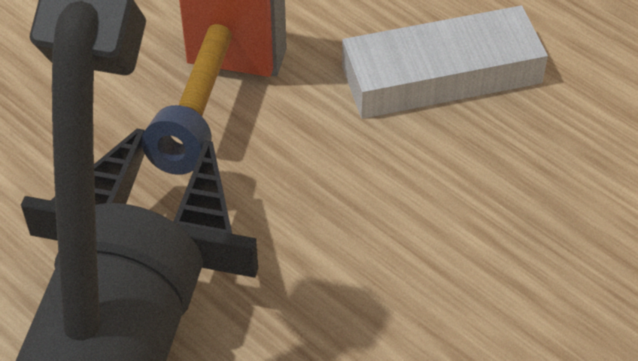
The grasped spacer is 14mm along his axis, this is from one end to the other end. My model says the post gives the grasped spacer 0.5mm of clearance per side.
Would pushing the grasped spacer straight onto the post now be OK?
Not yet. Swing the grasped spacer's back end 8° right and 15° away from the camera, pivoting on its leading end. Move the grasped spacer 0.08 cm away from the camera. Then slide it straight on.

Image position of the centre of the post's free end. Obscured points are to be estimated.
(189, 113)

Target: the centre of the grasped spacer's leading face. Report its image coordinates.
(182, 131)

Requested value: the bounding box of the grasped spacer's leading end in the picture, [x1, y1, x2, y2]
[153, 104, 211, 157]

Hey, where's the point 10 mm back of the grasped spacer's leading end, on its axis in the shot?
(174, 143)

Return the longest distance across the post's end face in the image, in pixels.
21

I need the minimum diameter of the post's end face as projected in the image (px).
13

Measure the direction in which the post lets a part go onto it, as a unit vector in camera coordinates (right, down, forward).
[0.22, -0.77, 0.60]

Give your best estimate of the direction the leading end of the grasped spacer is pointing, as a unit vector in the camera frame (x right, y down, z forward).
[0.26, -0.55, 0.79]

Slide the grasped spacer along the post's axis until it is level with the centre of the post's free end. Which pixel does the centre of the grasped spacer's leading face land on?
(189, 112)
